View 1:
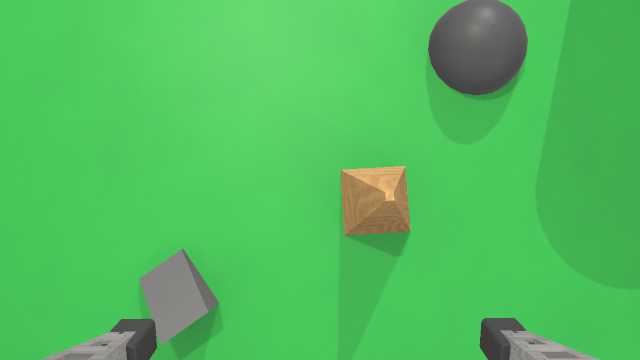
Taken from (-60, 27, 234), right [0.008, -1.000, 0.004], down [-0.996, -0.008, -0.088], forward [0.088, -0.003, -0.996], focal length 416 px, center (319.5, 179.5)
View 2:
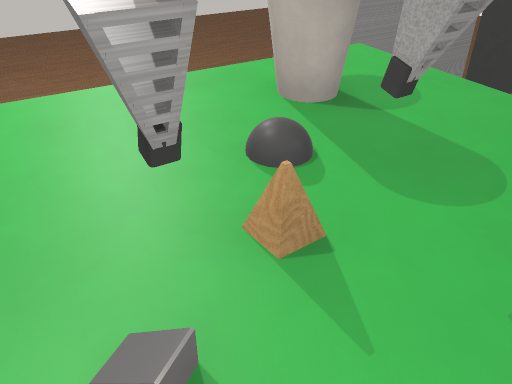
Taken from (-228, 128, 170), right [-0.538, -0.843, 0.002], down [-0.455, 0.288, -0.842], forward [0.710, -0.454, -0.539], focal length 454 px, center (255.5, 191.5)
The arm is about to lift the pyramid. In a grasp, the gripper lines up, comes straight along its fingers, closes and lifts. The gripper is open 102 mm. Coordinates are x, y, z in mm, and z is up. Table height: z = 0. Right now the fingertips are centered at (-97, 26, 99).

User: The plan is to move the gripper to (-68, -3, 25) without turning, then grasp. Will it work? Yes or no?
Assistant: No

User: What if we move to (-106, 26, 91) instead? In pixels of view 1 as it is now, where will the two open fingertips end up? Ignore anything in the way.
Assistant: (165, 354) and (471, 354)

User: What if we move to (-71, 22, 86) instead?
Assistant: (188, 248) and (477, 247)
